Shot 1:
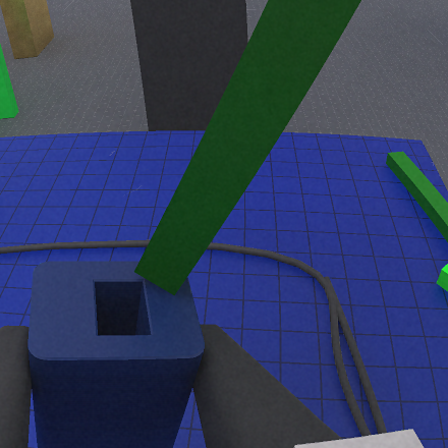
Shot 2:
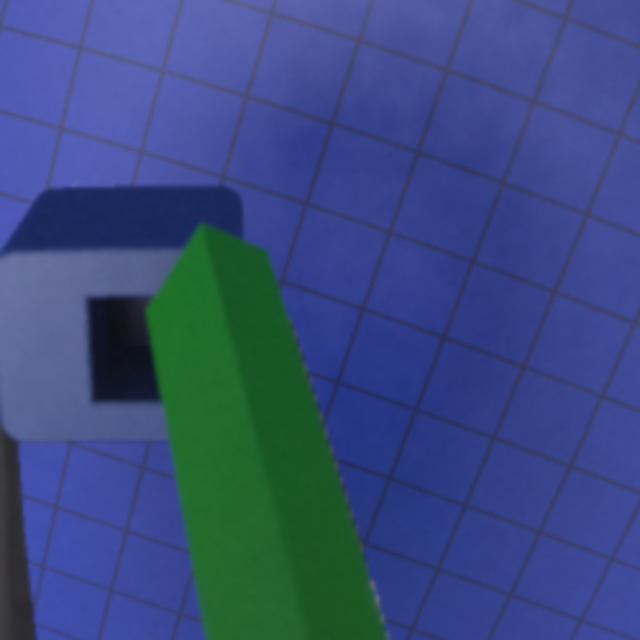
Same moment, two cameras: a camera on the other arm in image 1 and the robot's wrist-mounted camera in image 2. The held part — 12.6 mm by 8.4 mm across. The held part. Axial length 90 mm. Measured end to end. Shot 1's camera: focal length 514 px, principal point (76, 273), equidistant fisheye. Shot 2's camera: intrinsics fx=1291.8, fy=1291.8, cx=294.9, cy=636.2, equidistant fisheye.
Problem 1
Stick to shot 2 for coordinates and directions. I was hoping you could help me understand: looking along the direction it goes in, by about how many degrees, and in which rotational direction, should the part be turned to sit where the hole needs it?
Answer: 29° counterclockwise

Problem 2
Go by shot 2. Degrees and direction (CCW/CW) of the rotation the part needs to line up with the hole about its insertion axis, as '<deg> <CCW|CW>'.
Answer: 29 CCW

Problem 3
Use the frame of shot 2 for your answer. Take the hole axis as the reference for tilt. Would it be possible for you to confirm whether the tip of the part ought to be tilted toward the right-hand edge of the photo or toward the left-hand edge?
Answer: It ought to be tilted toward the right-hand edge.

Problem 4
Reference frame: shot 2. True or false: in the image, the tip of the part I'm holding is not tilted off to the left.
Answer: False

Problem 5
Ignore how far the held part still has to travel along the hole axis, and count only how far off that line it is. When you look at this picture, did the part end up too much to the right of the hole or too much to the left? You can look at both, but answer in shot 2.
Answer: right

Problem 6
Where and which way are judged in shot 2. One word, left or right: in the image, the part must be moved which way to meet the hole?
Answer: left

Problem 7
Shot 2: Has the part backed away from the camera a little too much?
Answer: No

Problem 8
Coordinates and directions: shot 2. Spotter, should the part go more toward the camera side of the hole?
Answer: No

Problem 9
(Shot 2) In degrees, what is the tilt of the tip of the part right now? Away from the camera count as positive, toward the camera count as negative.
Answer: -15°
